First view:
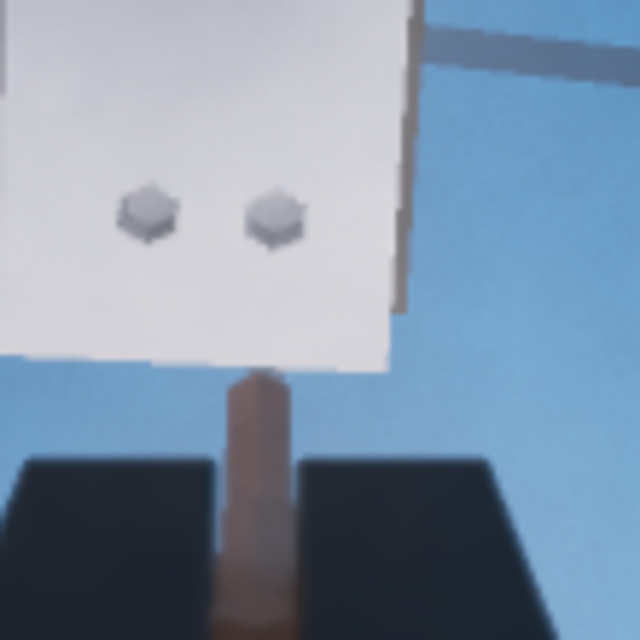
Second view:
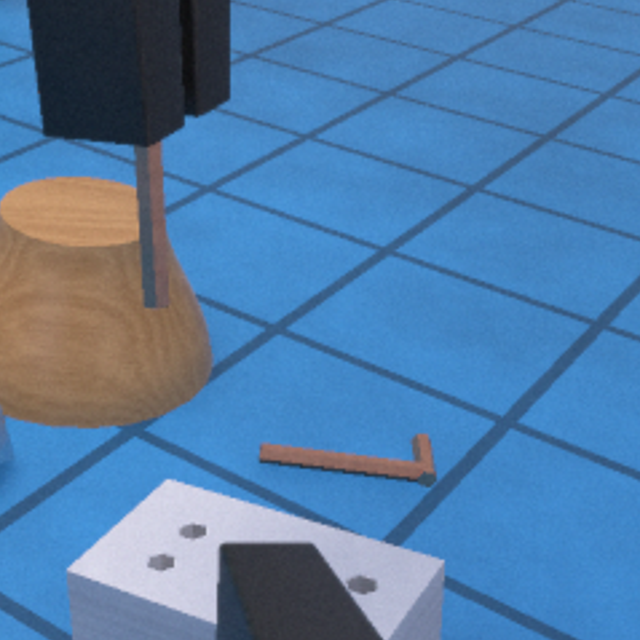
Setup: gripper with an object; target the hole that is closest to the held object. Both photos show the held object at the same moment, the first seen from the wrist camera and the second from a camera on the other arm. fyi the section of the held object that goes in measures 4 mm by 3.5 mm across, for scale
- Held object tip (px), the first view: (259, 402)
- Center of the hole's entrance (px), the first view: (275, 221)
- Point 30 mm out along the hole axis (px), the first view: (276, 353)
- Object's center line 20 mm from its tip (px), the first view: (257, 540)
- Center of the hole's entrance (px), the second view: (161, 561)
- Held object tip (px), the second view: (156, 304)
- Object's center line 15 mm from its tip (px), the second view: (150, 199)
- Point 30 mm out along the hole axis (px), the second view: (150, 383)
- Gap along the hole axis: 42 mm
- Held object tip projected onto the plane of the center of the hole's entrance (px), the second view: (170, 559)
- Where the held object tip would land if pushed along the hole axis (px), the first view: (261, 207)
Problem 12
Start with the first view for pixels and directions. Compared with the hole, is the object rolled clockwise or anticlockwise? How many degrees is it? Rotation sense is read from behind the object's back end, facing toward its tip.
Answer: Anticlockwise, 3 degrees
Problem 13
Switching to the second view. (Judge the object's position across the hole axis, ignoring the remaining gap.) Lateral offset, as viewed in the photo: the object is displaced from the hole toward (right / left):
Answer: Right
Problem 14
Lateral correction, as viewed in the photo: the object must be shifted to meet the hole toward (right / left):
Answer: Left
